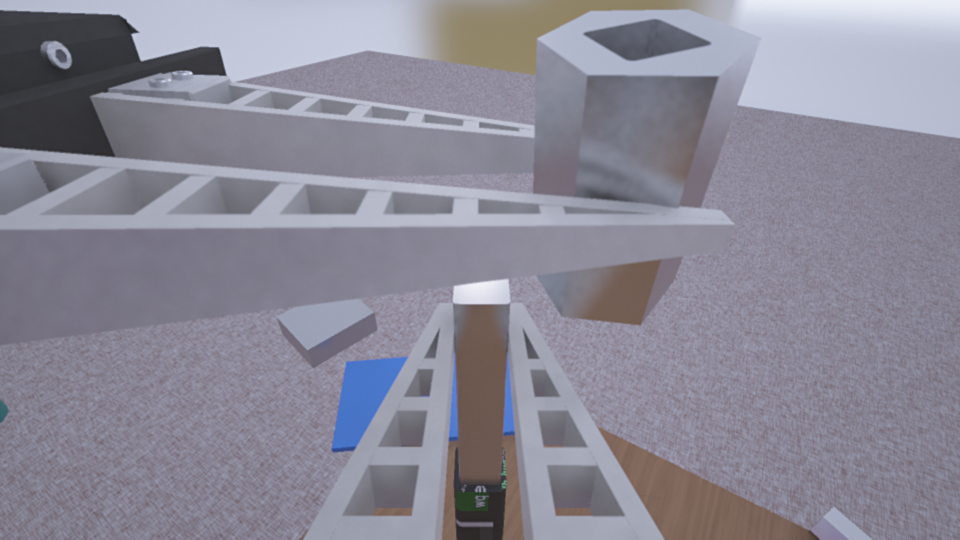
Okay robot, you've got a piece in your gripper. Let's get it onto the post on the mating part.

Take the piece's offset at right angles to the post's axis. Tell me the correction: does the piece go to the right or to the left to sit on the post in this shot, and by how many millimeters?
To the left, 26 millimeters

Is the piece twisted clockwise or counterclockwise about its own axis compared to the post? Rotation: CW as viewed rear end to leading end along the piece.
counterclockwise

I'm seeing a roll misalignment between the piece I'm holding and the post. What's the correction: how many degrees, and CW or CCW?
19° CW

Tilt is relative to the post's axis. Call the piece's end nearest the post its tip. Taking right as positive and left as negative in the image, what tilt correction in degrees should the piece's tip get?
-2°

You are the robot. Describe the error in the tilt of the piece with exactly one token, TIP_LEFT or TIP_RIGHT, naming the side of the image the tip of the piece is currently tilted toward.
TIP_RIGHT

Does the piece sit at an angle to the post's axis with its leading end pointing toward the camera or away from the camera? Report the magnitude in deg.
away, 12°

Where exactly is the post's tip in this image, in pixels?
[481, 286]

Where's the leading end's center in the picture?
[600, 274]

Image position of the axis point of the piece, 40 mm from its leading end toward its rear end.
[633, 94]

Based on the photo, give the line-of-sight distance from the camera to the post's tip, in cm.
10.2 cm

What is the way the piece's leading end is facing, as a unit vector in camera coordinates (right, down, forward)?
[0.07, 0.71, 0.70]

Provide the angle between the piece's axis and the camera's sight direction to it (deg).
45°

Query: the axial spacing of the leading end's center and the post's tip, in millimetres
6 mm

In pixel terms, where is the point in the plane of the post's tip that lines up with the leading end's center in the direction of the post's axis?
[596, 295]
